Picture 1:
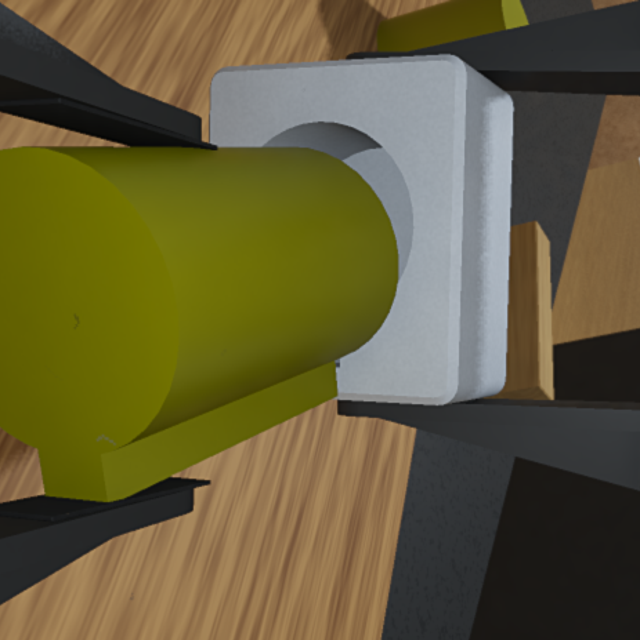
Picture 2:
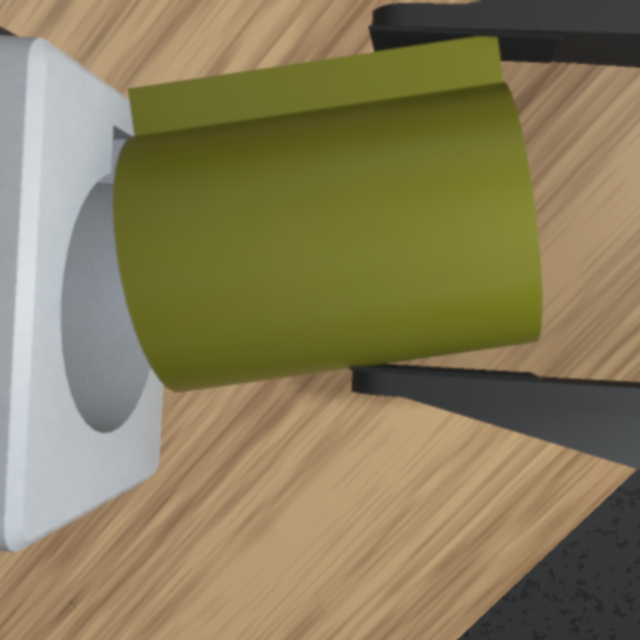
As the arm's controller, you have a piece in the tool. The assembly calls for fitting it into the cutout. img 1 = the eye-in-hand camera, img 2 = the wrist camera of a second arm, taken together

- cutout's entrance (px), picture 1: [317, 227]
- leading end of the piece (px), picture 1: [301, 257]
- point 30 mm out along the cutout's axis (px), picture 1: [209, 205]
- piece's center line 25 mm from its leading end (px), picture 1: [207, 275]
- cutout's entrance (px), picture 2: [118, 303]
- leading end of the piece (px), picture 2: [163, 265]
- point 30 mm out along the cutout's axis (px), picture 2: [311, 314]
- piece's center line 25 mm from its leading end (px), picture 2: [326, 242]
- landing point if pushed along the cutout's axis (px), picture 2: [116, 262]
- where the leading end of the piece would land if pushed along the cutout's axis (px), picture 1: [323, 260]

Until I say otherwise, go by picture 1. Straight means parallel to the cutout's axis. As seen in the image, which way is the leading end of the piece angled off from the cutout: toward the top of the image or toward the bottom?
top

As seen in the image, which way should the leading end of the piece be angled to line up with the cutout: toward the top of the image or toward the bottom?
bottom

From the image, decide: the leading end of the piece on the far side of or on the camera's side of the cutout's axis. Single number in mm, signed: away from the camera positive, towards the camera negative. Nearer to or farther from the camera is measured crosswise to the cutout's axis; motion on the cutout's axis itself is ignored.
-2.5

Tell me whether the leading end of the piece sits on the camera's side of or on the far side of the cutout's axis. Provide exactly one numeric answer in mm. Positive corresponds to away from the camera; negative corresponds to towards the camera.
-2.5

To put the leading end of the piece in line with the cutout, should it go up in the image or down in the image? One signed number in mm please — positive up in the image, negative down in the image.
5.8

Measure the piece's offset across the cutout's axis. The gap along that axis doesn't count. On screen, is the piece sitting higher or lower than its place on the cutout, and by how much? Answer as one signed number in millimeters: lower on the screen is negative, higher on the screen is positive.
-5.8 mm
